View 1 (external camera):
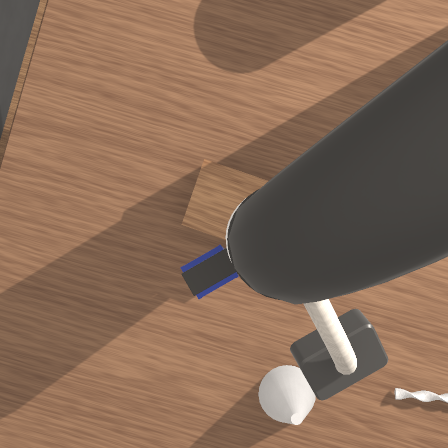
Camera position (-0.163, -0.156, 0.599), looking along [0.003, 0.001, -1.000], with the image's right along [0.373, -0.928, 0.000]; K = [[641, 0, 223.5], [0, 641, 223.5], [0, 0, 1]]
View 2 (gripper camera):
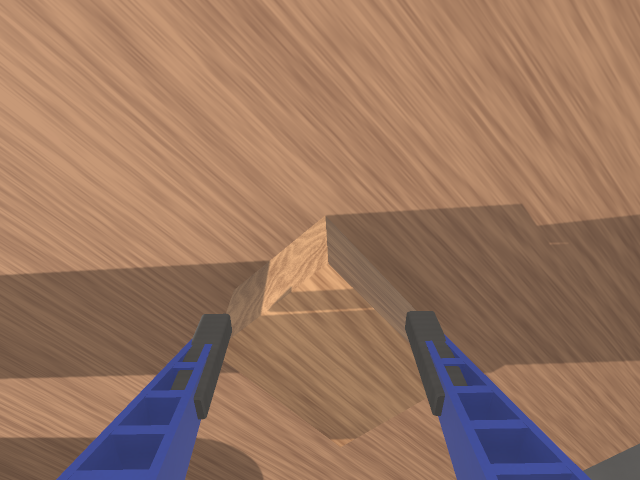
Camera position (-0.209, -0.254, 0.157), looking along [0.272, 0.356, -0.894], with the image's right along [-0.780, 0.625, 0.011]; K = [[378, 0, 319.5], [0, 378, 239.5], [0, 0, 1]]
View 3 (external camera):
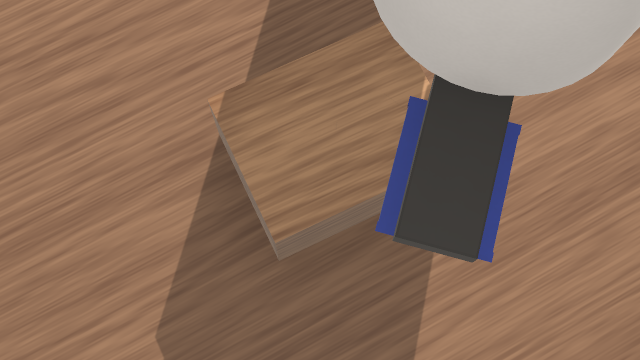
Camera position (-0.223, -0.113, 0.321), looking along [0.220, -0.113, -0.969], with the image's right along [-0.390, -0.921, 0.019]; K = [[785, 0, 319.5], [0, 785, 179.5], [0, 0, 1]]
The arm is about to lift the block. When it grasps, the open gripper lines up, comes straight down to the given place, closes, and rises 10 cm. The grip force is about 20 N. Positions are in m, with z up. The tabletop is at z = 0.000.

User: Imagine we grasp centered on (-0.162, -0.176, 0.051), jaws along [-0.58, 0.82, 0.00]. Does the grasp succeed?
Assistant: No.
